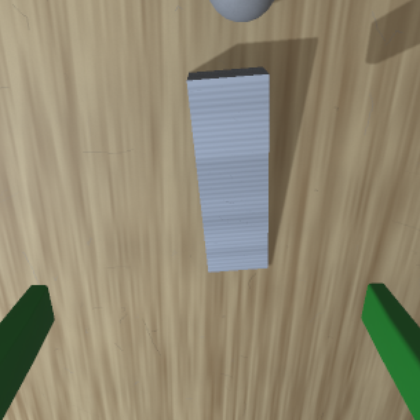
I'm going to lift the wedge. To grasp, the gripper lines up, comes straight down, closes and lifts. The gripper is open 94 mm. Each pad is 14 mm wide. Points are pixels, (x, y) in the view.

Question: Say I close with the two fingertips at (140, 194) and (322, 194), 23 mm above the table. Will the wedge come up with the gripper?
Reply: No.
